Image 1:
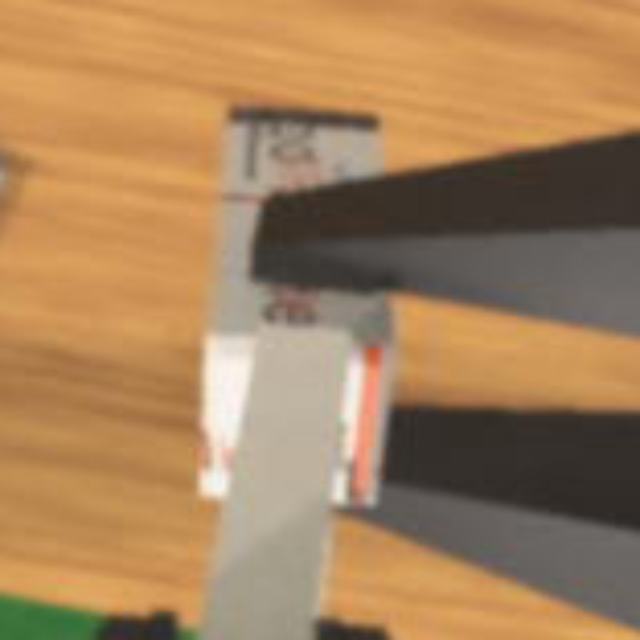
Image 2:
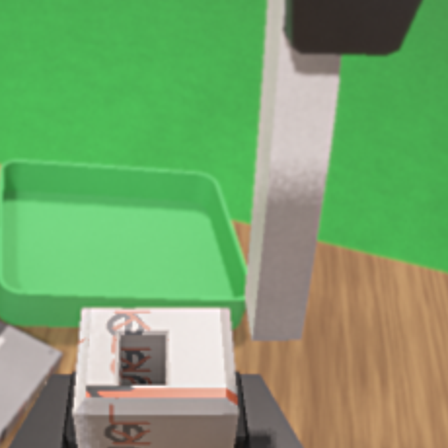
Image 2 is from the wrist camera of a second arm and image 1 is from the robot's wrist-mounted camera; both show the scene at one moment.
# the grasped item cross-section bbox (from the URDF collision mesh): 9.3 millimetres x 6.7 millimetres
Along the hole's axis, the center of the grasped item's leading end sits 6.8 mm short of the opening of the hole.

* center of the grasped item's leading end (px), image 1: (304, 352)
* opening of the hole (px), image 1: (303, 446)
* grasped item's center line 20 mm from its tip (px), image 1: (283, 482)
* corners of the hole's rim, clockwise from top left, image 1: (262, 420), (349, 424), (343, 472), (259, 467)
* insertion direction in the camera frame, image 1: [0.03, -0.60, 0.80]
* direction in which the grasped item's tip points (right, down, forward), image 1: [0.12, -0.59, 0.80]
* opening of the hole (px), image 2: (142, 357)
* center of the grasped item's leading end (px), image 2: (272, 319)
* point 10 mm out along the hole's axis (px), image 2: (141, 310)
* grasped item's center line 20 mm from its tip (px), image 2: (286, 199)
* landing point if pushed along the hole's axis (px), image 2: (266, 350)
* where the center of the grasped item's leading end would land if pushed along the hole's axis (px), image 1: (304, 313)
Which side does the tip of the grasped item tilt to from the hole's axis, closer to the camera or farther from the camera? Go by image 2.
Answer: closer
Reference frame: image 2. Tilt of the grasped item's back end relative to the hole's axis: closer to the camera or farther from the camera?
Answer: farther
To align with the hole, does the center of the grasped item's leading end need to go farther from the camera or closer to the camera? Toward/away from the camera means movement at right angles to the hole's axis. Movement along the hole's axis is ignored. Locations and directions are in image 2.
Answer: closer
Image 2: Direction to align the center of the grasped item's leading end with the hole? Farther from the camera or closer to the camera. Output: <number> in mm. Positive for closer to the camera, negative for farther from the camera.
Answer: 3
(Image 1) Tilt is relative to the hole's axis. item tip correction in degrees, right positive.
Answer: -5
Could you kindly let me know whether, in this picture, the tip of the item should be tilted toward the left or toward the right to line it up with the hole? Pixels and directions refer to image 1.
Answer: The tip should be tilted toward the left.
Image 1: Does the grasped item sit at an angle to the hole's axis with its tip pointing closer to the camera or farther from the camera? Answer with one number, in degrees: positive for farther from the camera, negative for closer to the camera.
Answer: 0
